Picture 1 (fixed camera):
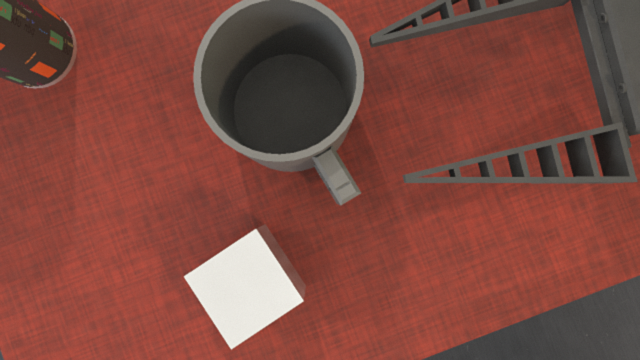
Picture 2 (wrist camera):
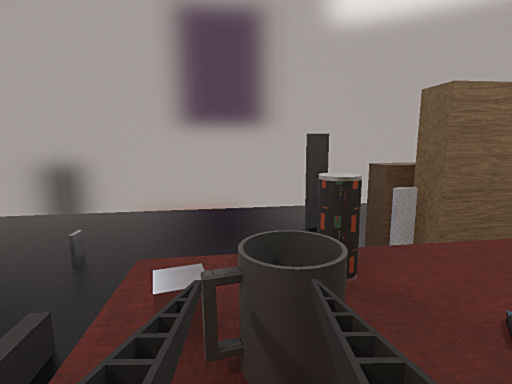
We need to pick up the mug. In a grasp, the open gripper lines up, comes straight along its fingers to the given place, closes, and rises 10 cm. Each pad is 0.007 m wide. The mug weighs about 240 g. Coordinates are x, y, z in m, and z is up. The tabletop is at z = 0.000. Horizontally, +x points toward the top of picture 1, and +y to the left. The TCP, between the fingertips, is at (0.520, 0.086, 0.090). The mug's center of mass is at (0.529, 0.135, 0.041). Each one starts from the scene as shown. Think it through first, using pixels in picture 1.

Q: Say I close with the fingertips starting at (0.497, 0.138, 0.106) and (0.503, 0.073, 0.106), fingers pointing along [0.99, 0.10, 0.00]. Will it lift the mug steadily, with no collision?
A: Open fingertips: (278, 154) and (421, 140)
Their height above the table: 0.106 m
Way in: clear.
Between the pads: nothing. They close 0.006 m to the side of it.
Answer: No

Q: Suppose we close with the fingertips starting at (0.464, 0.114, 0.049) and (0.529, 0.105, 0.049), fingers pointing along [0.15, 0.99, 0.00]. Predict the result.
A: Open fingertips: (328, 219) and (345, 106)
Their height above the table: 0.049 m
Way in: a finger hits the mug at (354, 102).
Answer: A finger hits the mug on the way in.
